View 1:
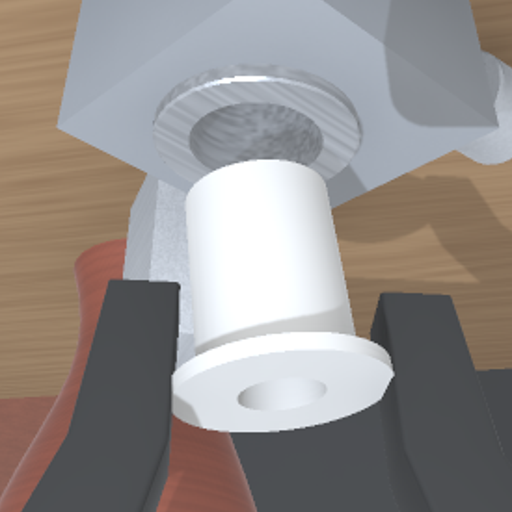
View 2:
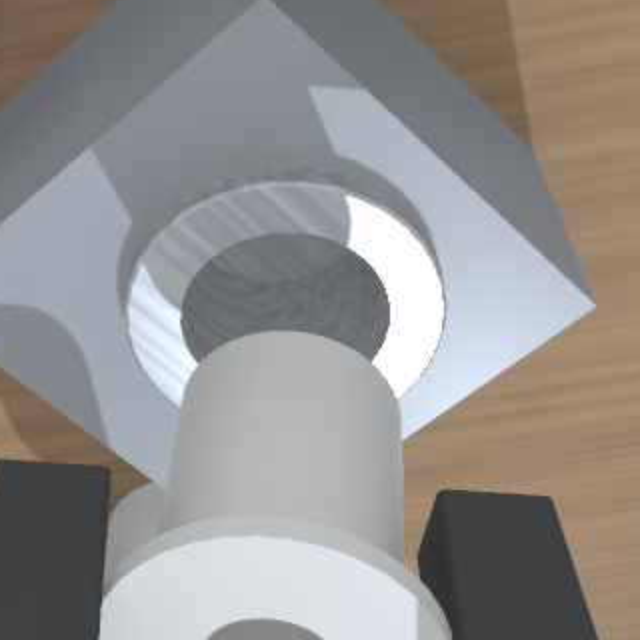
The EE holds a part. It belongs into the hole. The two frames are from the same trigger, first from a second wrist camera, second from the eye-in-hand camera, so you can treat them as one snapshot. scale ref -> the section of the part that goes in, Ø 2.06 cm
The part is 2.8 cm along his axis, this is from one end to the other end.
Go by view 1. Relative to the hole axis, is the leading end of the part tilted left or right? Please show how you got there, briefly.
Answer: Leading end at (256, 199)
20 mm back along its center line: (274, 334)
If it were straight, that would be at (255, 334)
The difference has a component of 18.3 px right
At about 7.77 px/mm, that's 18.3 / 7.77 = 2.4 mm
Its tail end leans asin(2.4 / 20) = 7° that way, so its leading end points left
So: left
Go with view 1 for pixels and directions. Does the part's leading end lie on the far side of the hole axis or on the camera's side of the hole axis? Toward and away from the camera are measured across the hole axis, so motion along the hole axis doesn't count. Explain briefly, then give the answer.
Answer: View 1: leading end at (256, 199), hole at (255, 143)
View 2: leading end at (290, 418), hole at (285, 318)
Let g be the gap along the axis, d the offset away from view 1's camera, and s the offset to the right in view 1
s ≈ 0.1 mm
In view 1 it looks 8.1 mm out along the axis: 0.82 g + 0.57 d = 8.1
In view 2 it looks 9.1 mm out along the axis: 0.63 g - 0.77 d - 0.09 s = 9.1
Solving: g = 11.5 mm, d = -2.4 mm
So: camera's side
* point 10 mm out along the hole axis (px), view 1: (255, 199)
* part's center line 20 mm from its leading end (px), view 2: (276, 590)
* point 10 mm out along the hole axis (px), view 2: (291, 387)
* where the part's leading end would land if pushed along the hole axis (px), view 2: (283, 338)
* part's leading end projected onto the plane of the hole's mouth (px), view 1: (256, 134)
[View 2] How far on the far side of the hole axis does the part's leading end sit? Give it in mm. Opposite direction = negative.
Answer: 2.4
